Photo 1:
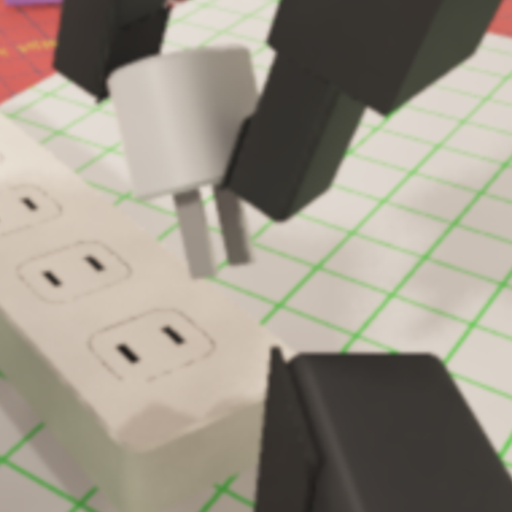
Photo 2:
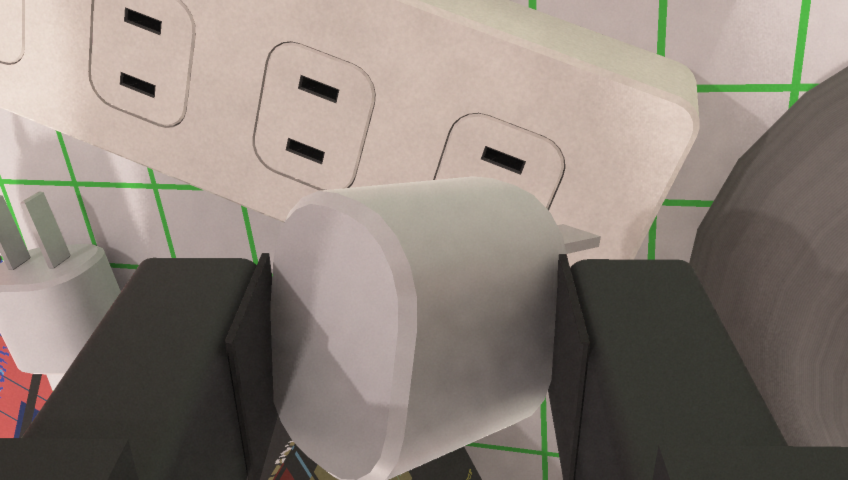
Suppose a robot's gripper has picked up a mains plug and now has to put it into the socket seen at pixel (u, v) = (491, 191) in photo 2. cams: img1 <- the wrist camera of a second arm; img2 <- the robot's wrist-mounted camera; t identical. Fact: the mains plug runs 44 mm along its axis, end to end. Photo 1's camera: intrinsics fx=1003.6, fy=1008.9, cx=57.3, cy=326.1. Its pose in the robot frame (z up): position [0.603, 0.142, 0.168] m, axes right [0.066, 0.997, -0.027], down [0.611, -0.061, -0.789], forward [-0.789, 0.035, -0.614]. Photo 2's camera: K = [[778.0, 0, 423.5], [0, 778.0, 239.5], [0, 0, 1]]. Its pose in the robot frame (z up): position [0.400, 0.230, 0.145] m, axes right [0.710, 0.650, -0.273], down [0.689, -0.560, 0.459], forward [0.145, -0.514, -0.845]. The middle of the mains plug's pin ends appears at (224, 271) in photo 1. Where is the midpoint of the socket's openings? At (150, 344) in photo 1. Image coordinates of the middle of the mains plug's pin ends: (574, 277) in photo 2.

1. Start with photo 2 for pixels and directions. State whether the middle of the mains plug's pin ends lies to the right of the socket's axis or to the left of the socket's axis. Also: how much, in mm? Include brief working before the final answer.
Leading end at (574, 277), socket at (491, 191)
Gap along the axis ≈ 27.8 mm
Pushed straight in, it lands at (592, 196)
Its miss has a component of 96.8 px to the right
Scale that way ≈ 5.77 px/mm
Offset = 96.8 / 5.77 = 16.8 mm
Answer: right, 16.8 mm

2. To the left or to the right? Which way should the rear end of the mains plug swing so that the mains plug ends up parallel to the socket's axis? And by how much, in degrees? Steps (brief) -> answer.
Leading end at (574, 277)
30 mm back along its center line: (422, 317)
If it were straight, that would be at (544, 416)
The difference has a component of 147.9 px to the left
At about 9.03 px/mm, that's 147.9 / 9.03 = 16.4 mm
Its rear end leans asin(16.4 / 30) = 33° that way, so its leading end points to the right
Answer: right, 33°

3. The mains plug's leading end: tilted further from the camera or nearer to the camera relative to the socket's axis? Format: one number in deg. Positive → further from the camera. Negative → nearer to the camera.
7

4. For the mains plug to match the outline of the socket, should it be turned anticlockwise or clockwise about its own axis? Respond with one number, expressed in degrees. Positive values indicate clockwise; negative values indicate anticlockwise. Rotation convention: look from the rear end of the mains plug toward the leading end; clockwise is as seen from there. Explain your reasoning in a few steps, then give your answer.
Across its leading end, its midline runs from (566, 324) to (583, 229)
Matched to the socket, that would run from (555, 317) to (595, 235)
So it's rolled about 17° anticlockwise
Answer: 17

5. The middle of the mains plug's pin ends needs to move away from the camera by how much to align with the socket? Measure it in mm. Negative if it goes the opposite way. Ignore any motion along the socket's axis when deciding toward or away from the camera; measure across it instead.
5.3

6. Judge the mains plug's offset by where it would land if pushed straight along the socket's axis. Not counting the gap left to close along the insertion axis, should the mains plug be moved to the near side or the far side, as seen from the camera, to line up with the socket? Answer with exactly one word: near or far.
far
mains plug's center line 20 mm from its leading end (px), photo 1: (203, 176)
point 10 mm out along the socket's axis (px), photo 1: (152, 309)
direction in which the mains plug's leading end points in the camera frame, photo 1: [0.23, 0.97, 0.10]
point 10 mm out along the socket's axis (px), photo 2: (479, 215)
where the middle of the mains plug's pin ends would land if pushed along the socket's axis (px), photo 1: (215, 374)
